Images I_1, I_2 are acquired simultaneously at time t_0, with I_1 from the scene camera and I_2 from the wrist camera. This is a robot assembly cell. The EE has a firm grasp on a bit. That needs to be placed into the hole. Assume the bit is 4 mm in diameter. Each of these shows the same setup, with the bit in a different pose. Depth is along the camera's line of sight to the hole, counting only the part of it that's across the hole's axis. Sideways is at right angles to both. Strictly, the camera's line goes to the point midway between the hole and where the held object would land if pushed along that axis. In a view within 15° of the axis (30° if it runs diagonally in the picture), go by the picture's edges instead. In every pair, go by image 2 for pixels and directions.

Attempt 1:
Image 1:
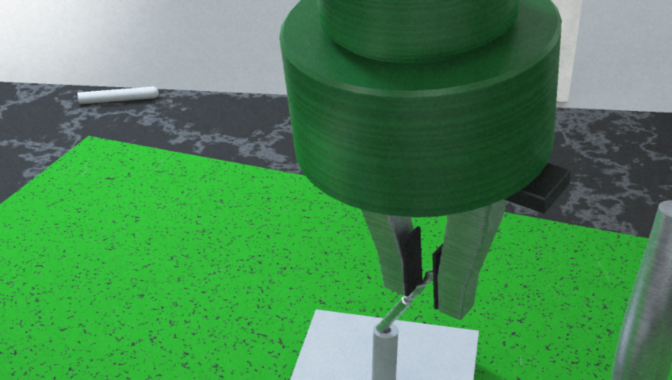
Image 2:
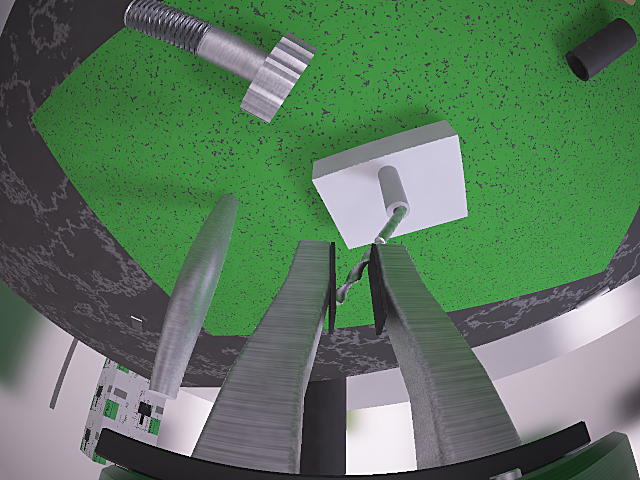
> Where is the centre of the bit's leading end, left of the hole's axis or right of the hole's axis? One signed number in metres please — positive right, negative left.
+0.002
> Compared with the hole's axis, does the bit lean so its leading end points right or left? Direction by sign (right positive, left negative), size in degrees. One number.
+26
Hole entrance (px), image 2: (398, 211)
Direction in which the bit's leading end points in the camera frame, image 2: [0.54, -0.54, 0.65]

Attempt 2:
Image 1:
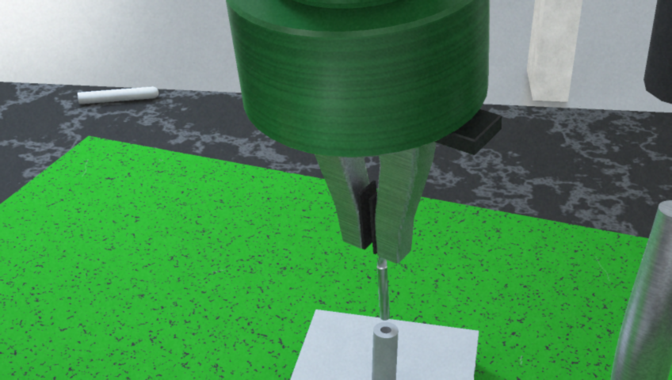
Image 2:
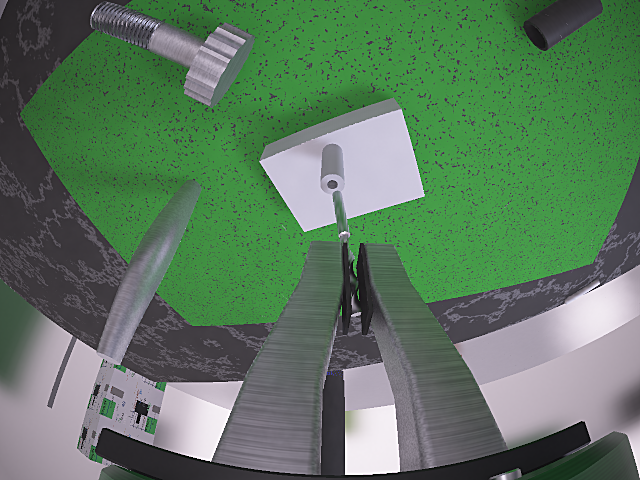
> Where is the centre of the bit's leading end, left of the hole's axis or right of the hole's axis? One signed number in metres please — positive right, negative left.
+0.002
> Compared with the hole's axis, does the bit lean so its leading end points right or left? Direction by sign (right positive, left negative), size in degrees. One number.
-6
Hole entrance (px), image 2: (332, 184)
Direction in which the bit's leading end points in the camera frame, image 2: [-0.06, -0.71, 0.71]

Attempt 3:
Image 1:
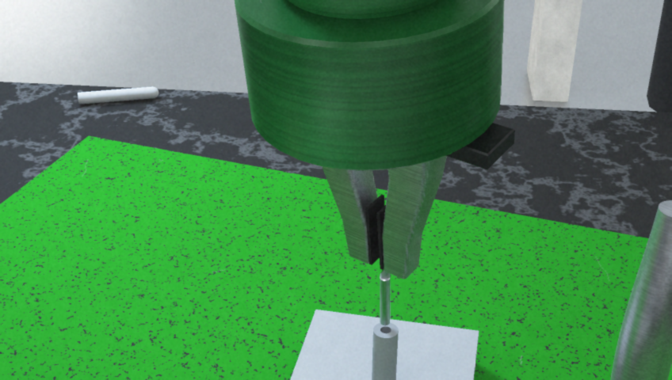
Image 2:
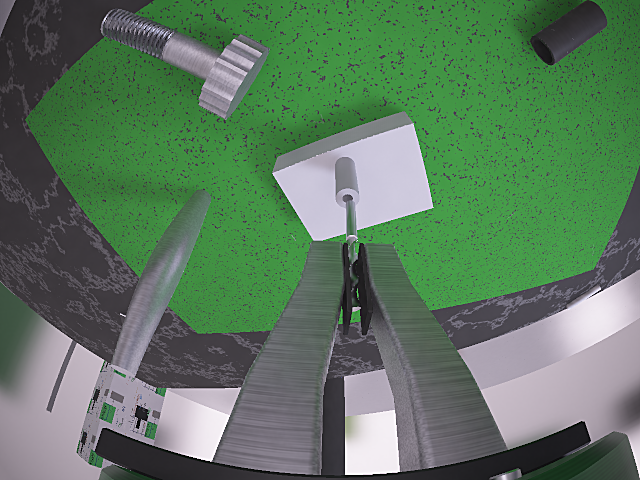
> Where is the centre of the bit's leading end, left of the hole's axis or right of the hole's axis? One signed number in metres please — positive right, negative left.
+0.001
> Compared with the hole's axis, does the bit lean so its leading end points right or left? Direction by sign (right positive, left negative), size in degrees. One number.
+1
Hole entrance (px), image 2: (347, 198)
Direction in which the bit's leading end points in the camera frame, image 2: [0.07, -0.60, 0.79]

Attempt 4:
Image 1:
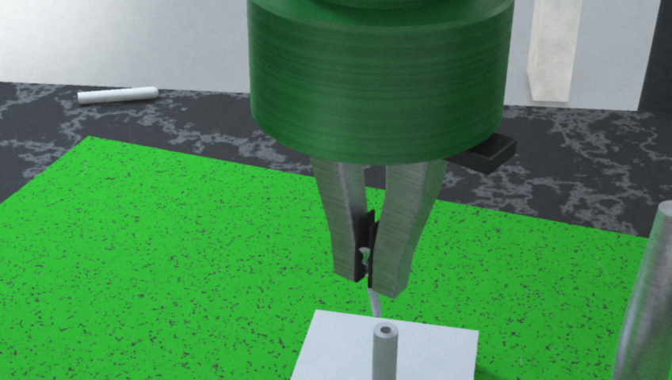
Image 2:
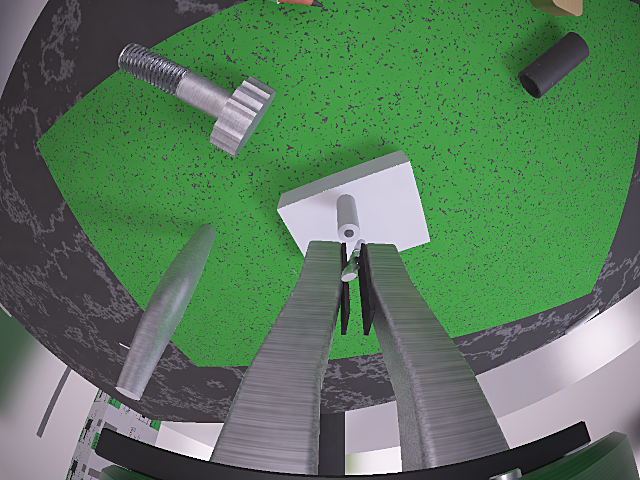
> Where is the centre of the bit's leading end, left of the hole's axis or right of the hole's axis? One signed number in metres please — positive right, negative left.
+0.005
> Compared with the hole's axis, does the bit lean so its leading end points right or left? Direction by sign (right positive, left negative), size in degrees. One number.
+5
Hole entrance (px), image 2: (349, 233)
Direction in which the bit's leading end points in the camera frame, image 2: [0.20, -0.14, 0.97]

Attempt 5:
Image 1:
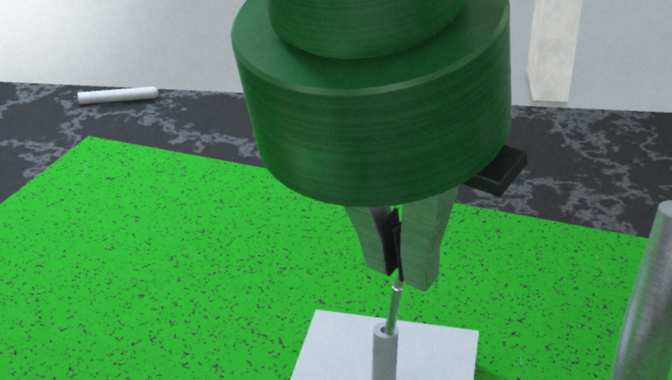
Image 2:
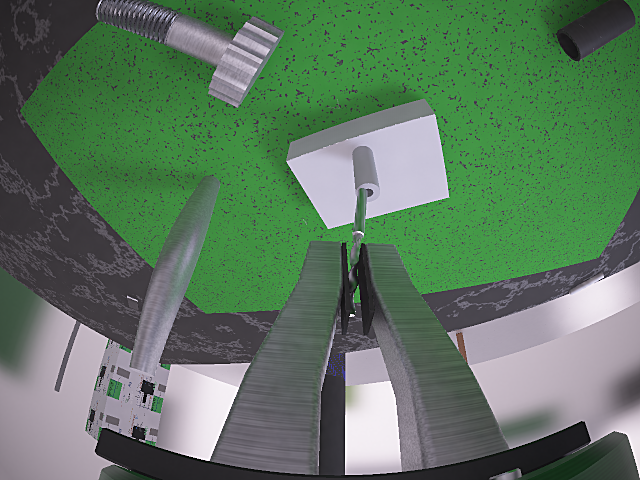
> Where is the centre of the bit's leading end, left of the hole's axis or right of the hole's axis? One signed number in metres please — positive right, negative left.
-0.002
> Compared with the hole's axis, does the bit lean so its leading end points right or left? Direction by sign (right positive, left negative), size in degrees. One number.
+7
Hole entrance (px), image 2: (367, 192)
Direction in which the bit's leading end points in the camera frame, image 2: [0.17, -0.74, 0.66]

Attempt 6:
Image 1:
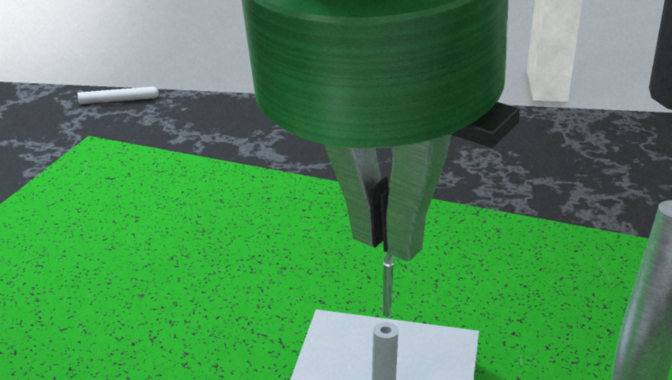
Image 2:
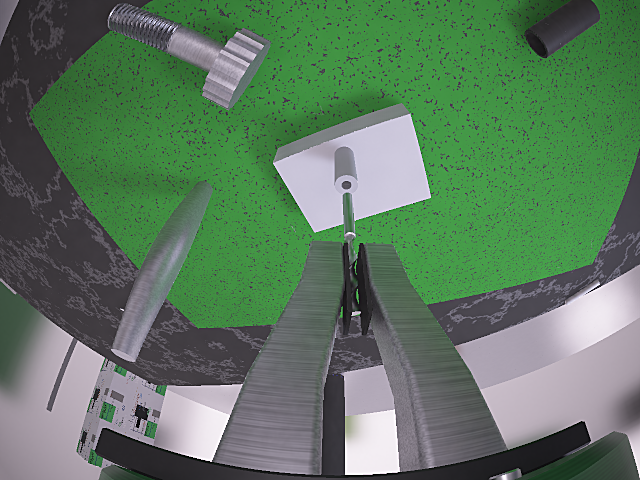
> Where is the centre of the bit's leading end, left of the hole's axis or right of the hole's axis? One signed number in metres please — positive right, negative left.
0.000
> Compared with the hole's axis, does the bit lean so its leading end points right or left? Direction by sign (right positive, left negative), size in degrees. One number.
0
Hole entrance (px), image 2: (346, 185)
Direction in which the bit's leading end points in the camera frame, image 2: [0.03, -0.69, 0.72]
